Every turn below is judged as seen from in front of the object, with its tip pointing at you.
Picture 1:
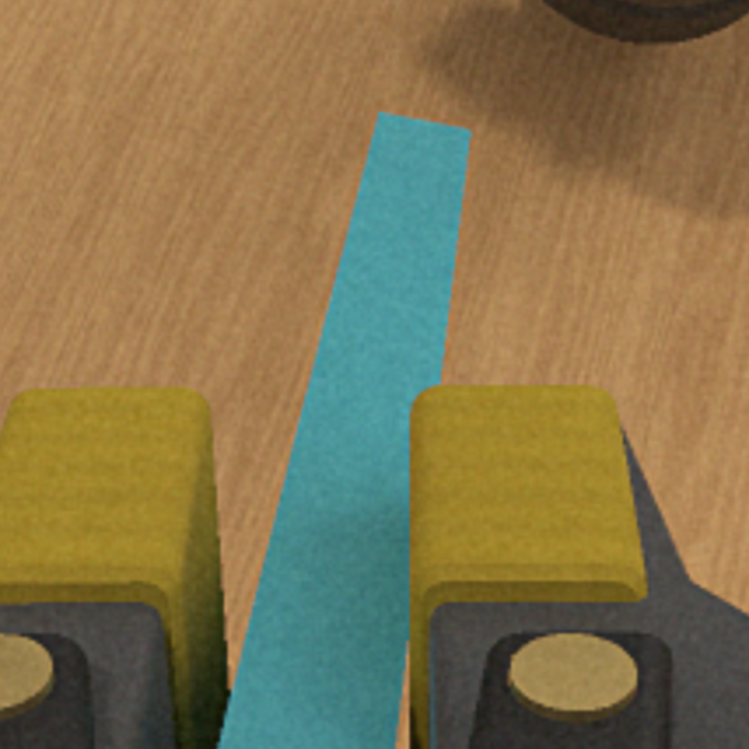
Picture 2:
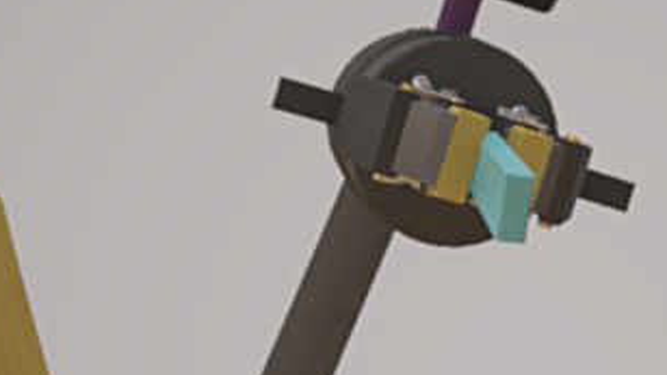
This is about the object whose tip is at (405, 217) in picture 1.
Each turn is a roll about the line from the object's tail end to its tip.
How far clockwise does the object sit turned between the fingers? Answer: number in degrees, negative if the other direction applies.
-11
